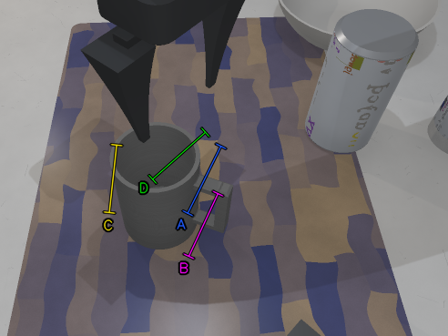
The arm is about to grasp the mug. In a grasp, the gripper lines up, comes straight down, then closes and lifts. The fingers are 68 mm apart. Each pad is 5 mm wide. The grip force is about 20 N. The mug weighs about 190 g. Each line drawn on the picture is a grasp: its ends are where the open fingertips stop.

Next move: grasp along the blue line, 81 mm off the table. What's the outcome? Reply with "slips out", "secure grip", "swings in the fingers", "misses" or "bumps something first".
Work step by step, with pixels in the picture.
Open fingertips: [187, 213] and [220, 146]
Way in: clear.
Between the pads: nothing. They close 3 mm short of it.
Answer: misses
